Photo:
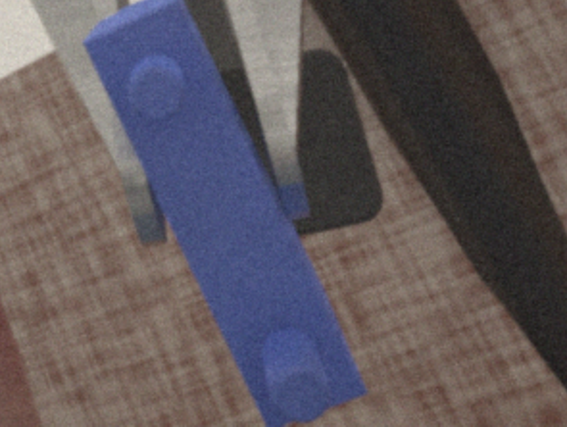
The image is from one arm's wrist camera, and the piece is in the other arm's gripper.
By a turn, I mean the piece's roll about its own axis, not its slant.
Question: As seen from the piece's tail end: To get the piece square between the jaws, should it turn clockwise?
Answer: No

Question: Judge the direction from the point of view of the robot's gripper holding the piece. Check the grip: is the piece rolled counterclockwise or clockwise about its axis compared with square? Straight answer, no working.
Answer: Clockwise

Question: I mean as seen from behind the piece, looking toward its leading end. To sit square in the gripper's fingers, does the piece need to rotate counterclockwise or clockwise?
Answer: Counterclockwise

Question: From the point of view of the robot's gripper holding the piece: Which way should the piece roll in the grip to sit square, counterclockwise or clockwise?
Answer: Counterclockwise
